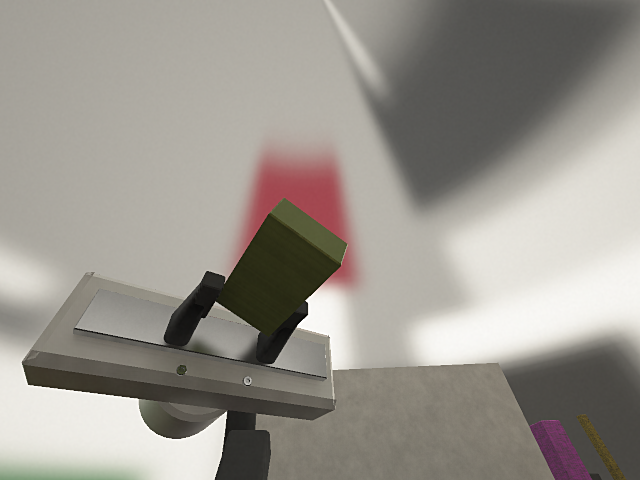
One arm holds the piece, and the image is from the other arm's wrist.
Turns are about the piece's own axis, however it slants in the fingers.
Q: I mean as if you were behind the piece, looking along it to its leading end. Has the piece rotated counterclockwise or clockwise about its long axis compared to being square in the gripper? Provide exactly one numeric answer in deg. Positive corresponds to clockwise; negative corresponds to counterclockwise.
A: -21
